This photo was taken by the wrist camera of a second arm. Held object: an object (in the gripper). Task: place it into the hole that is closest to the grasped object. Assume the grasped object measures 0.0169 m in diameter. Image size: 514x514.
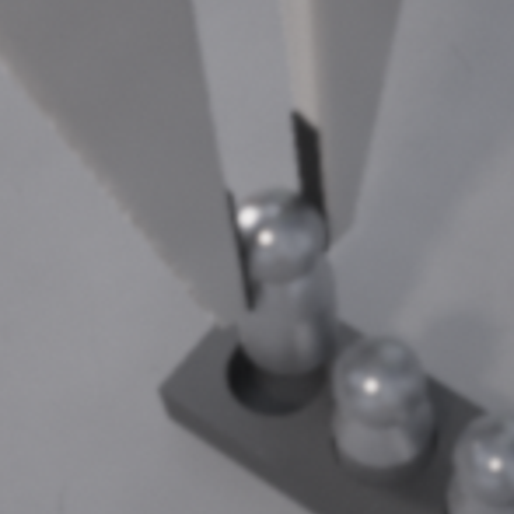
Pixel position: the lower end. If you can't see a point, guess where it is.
(290, 332)
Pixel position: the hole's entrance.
(276, 370)
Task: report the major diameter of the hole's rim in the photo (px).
102
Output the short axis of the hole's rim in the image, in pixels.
89
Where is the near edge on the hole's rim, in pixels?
(286, 415)
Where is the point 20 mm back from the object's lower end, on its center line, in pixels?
(281, 275)
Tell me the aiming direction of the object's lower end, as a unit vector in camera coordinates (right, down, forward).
[-0.03, 0.42, 0.90]
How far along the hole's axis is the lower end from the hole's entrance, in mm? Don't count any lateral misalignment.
9.1 mm
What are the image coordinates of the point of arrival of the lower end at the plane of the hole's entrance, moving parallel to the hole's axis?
(295, 357)
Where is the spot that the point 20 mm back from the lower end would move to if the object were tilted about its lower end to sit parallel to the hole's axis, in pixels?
(278, 271)
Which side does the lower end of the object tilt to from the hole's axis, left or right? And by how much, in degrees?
1° left
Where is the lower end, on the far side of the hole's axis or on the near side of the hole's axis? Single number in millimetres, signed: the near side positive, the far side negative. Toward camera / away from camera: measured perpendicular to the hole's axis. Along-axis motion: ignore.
-1.9
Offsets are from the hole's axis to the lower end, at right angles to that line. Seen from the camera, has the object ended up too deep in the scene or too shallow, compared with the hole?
Too deep
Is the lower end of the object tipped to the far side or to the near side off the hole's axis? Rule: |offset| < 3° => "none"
none
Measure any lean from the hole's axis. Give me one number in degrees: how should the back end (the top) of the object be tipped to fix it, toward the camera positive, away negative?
-2°
